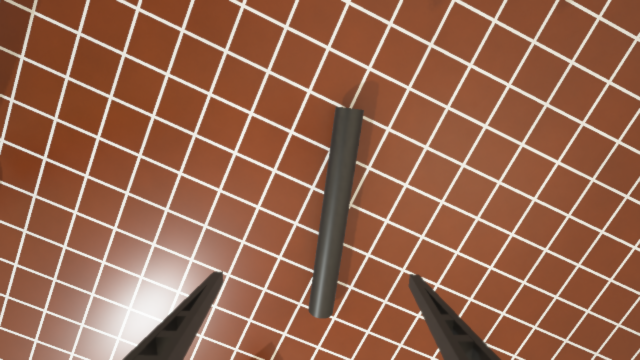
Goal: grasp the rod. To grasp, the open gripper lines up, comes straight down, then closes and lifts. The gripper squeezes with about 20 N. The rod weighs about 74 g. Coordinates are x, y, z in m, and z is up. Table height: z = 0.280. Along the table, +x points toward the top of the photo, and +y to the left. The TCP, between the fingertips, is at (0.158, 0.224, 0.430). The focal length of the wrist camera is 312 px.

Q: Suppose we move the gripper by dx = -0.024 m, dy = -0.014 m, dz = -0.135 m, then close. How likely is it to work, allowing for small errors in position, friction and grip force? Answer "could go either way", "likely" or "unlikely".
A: could go either way

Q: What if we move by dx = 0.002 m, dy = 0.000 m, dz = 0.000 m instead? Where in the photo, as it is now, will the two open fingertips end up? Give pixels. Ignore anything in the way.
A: (222, 274) and (409, 276)

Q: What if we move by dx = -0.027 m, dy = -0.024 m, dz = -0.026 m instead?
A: (286, 297) and (436, 300)

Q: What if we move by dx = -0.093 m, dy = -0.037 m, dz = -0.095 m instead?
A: (313, 320) and (414, 321)

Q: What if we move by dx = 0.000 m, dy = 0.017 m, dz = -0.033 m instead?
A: (209, 245) and (360, 247)

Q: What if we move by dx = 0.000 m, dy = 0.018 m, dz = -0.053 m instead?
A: (219, 231) and (355, 233)

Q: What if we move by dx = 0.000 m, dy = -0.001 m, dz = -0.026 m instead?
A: (239, 251) and (396, 253)

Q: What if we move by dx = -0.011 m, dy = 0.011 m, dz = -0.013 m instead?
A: (209, 284) and (376, 287)
